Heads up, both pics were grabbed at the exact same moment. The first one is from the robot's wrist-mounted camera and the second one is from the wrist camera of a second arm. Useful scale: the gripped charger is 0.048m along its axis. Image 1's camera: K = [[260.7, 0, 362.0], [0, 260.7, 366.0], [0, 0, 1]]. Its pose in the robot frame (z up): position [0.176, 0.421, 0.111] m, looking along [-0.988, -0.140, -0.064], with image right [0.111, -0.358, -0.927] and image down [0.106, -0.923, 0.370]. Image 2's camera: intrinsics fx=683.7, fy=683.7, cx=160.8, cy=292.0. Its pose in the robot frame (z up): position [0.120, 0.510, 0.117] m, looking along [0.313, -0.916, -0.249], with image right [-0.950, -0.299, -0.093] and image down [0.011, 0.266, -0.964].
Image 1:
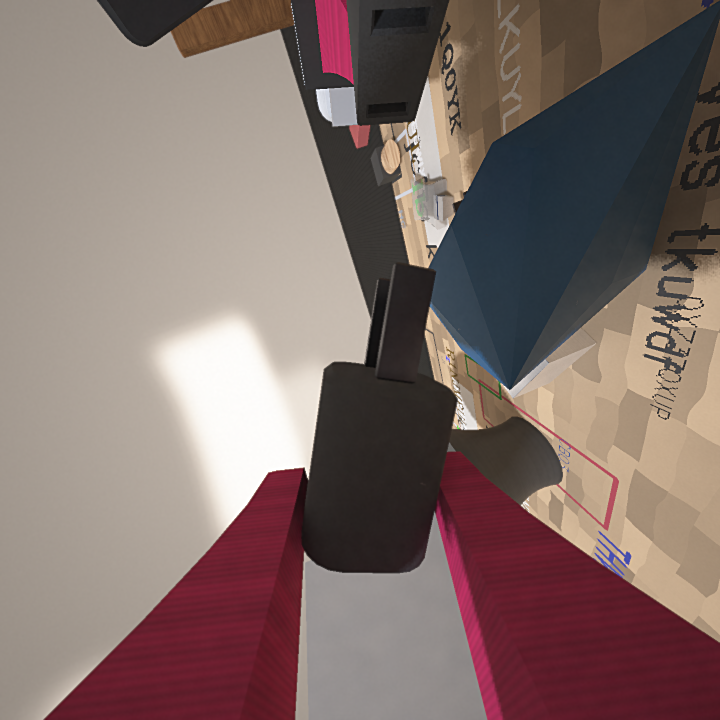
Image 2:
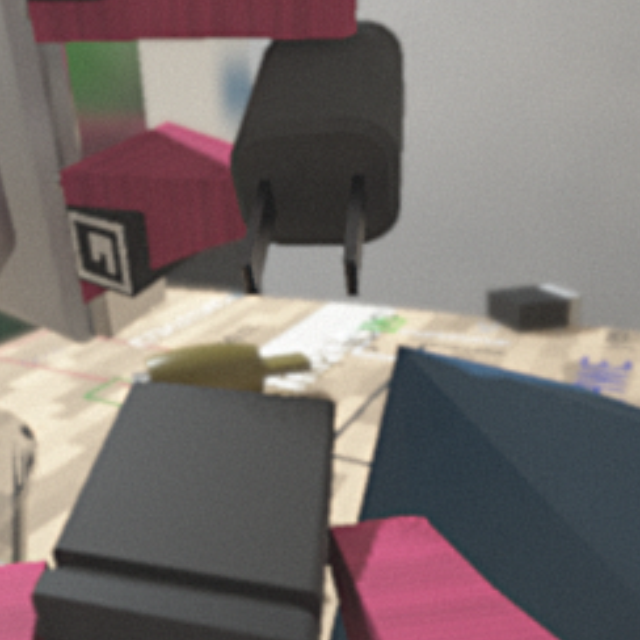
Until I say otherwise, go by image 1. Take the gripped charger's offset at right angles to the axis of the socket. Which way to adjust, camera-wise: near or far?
Near.
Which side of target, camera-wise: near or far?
Far.
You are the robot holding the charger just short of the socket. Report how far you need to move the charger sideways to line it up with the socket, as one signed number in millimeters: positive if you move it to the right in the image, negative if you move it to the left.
+0.8 mm
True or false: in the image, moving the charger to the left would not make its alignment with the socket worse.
False
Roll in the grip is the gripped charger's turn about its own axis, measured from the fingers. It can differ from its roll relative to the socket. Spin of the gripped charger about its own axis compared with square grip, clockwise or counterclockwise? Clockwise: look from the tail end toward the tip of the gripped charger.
Clockwise
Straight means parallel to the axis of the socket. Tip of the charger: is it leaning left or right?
Right.
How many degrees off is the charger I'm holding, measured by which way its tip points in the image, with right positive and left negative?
14.3°
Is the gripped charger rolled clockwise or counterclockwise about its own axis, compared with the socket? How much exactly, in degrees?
Clockwise, 5.6 degrees
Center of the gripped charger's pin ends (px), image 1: (402, 274)
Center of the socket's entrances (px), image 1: (393, 73)
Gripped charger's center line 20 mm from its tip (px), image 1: (383, 386)
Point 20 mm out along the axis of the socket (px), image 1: (403, 215)
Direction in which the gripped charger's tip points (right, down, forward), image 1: [0.16, -0.98, -0.13]
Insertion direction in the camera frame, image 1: [-0.09, -0.99, -0.12]
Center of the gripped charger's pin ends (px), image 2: (297, 281)
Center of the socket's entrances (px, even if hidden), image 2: (231, 434)
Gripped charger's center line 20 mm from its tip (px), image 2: (315, 183)
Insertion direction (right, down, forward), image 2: [-0.26, 0.52, -0.81]
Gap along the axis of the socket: 28.1 mm
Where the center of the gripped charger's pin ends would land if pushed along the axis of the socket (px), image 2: (267, 437)
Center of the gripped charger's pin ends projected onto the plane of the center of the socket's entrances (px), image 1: (389, 93)
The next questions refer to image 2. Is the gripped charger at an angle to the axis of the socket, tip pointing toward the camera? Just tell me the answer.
No
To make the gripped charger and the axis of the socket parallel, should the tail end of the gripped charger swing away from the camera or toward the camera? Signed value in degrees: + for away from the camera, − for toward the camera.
+14.3
